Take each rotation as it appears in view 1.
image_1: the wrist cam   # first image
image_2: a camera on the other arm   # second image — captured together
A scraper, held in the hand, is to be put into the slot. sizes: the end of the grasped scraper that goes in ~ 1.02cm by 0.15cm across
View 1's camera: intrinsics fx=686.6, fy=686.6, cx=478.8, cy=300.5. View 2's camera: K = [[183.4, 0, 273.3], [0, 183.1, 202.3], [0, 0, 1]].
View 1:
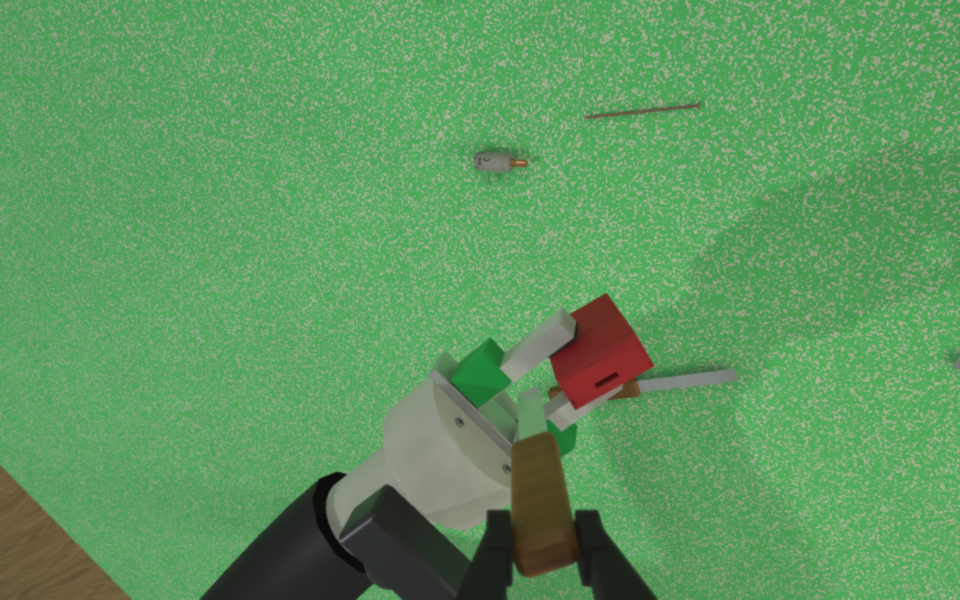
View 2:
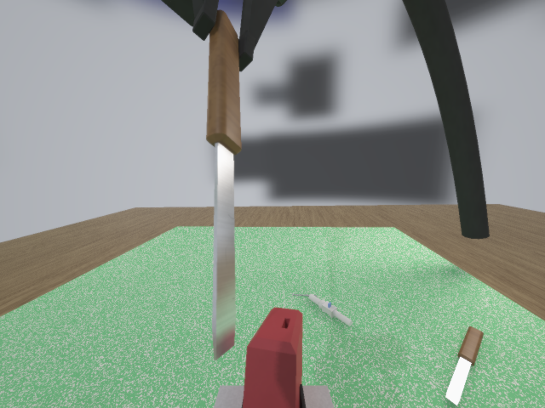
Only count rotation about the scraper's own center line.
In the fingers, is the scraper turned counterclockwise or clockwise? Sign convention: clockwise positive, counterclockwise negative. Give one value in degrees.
-21
